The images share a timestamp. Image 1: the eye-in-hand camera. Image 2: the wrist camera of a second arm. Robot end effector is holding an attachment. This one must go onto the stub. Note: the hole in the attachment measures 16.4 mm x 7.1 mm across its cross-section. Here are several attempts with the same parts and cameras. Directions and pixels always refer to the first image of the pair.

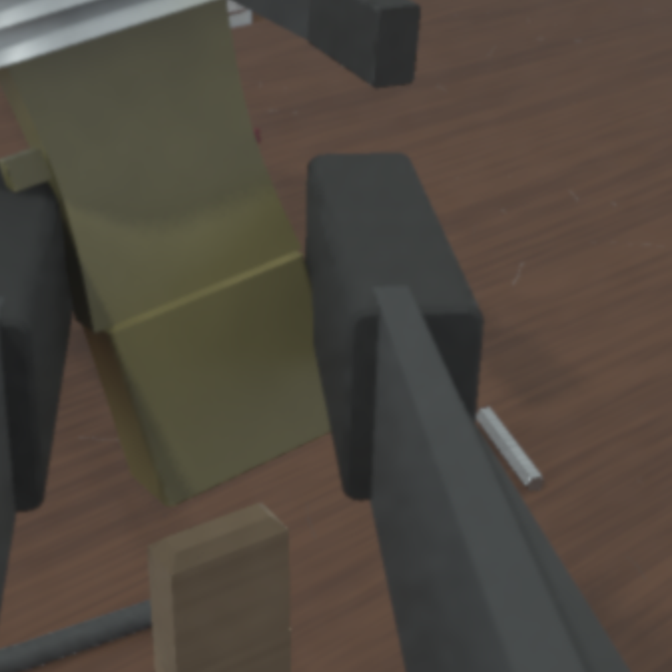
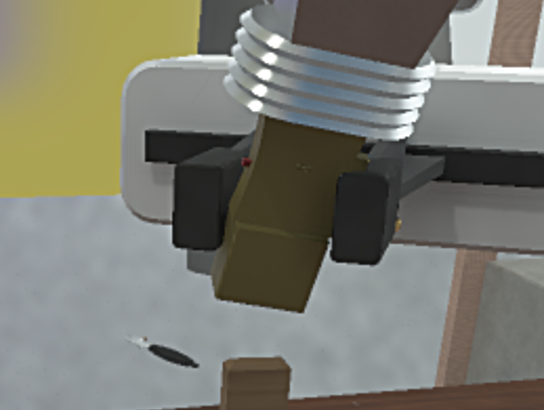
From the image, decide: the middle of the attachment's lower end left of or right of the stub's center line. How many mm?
right, 2.8 mm
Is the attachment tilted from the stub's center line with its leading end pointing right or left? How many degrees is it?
right, 15 degrees
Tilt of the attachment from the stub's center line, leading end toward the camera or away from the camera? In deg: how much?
toward, 11 degrees
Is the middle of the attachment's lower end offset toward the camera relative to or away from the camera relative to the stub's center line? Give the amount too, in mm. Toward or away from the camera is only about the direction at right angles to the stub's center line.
toward, 6.1 mm
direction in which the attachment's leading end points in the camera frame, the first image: [0.29, 0.94, 0.17]
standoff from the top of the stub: 14.1 mm

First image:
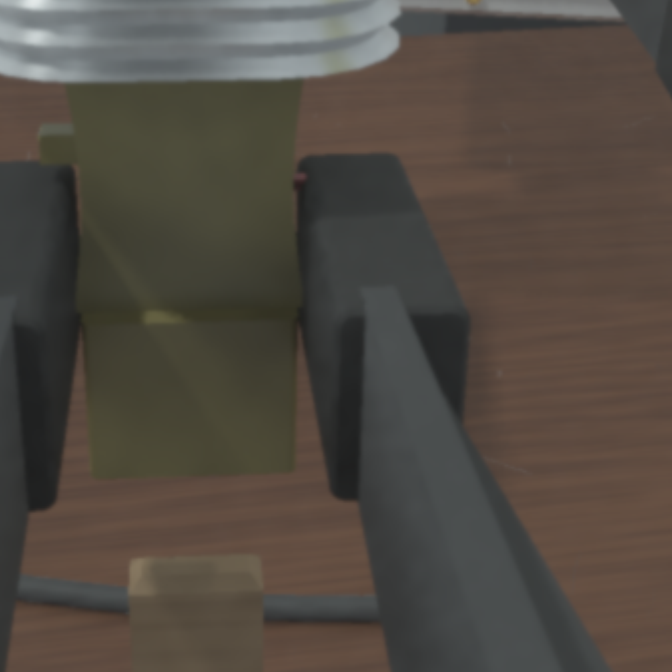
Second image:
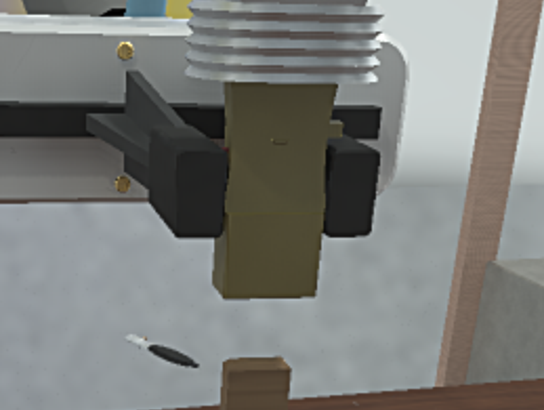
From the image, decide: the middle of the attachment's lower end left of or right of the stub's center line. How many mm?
0.0 mm
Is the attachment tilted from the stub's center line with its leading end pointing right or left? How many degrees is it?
0 degrees
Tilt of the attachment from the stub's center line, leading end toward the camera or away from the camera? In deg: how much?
0 degrees
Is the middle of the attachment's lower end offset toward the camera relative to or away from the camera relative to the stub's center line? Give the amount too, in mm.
0.0 mm
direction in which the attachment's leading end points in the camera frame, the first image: [0.01, 0.92, 0.38]
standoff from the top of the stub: 16.5 mm

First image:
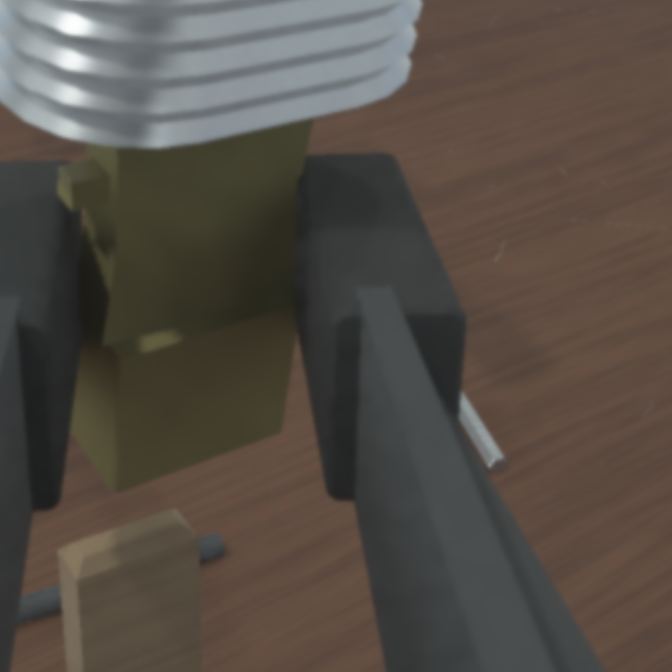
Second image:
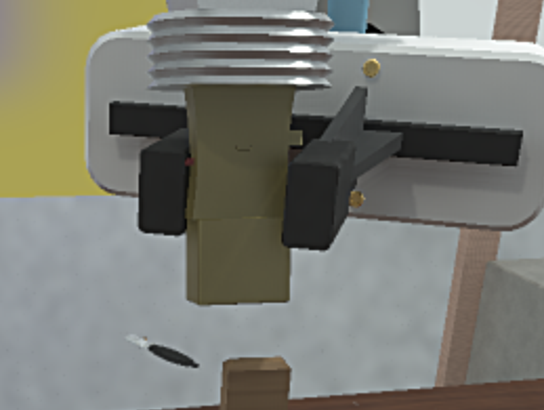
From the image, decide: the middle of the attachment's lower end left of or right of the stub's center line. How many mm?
right, 5.7 mm
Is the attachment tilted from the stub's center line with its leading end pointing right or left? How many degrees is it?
left, 5 degrees
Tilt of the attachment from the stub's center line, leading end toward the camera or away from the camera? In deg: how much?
away, 9 degrees
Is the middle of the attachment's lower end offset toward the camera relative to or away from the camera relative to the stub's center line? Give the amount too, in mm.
away, 0.4 mm
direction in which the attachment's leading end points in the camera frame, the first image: [-0.09, 0.85, 0.52]
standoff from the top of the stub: 13.7 mm

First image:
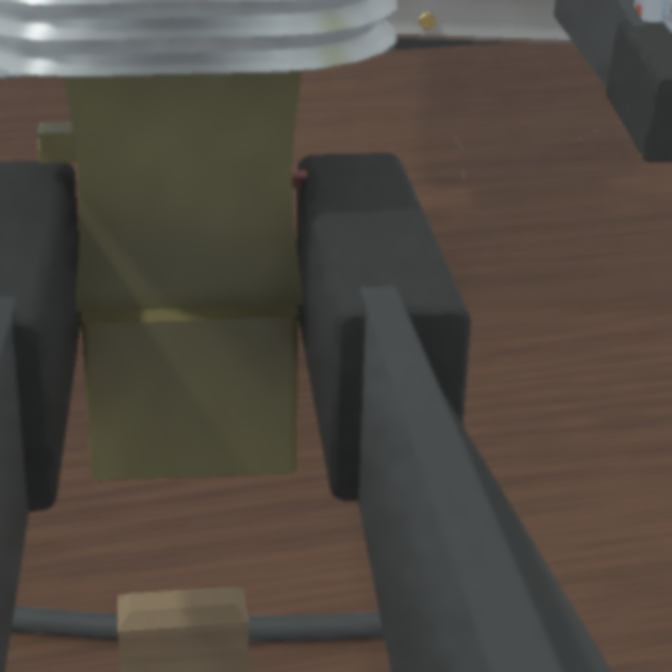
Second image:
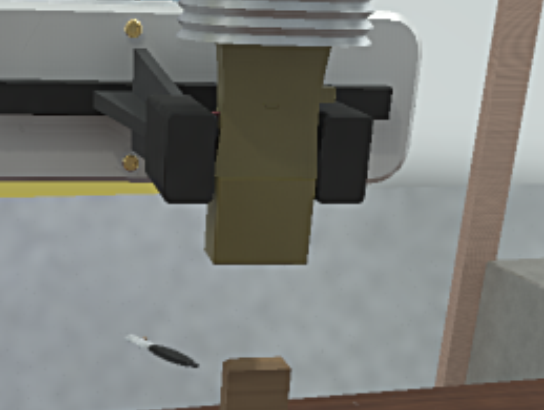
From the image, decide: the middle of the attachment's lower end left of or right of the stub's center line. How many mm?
right, 1.8 mm
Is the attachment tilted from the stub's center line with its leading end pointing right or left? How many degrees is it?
0 degrees
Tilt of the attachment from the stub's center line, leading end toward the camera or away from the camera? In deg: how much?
toward, 1 degree
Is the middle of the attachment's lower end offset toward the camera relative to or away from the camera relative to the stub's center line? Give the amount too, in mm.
toward, 2.9 mm
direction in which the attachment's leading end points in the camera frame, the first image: [0.01, 0.93, 0.36]
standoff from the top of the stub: 23.4 mm

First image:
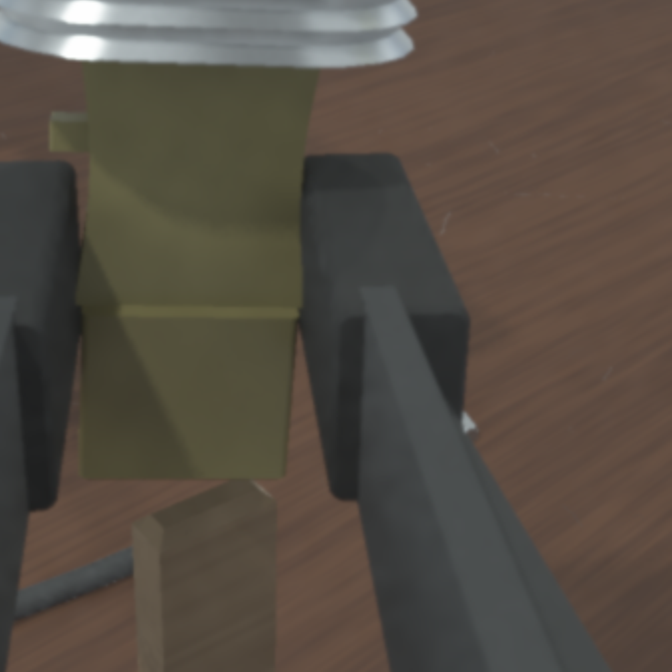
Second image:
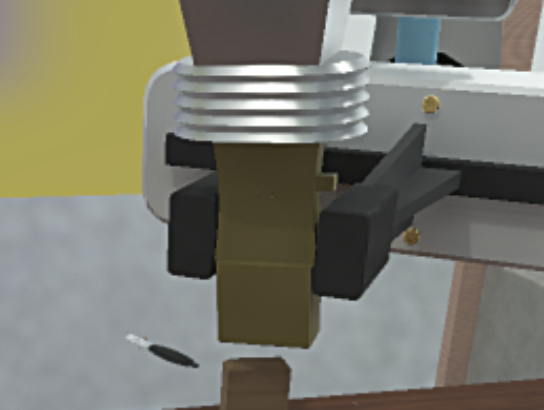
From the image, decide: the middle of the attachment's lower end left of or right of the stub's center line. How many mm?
left, 2.5 mm
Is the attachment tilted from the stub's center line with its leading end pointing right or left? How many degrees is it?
left, 4 degrees
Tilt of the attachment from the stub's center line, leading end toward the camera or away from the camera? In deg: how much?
toward, 4 degrees
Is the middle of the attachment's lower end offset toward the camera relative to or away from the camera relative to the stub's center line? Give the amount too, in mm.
away, 0.8 mm
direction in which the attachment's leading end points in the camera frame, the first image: [-0.06, 0.95, 0.32]
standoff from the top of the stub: 6.4 mm
